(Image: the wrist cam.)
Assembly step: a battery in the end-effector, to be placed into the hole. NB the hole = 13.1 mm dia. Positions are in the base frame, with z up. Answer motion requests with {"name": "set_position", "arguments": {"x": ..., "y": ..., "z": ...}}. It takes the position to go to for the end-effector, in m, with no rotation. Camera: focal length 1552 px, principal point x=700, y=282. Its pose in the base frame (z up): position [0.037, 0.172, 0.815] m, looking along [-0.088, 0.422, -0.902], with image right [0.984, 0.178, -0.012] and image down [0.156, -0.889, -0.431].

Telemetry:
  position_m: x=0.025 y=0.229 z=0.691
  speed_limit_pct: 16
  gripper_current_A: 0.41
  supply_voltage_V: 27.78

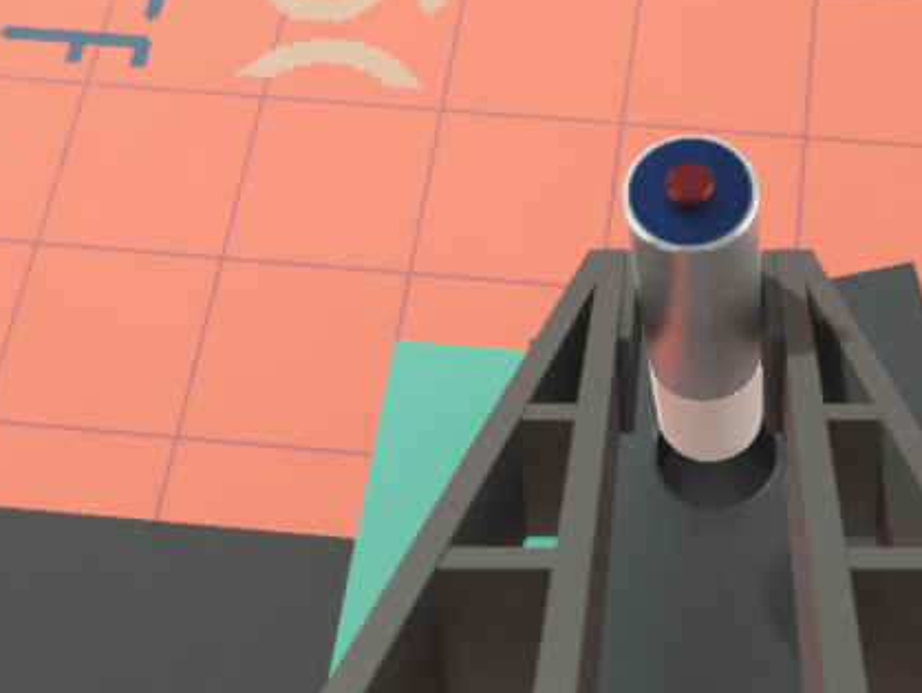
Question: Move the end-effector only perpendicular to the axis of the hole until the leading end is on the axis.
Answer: {"name": "set_position", "arguments": {"x": 0.026, "y": 0.229, "z": 0.691}}
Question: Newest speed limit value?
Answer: 16%
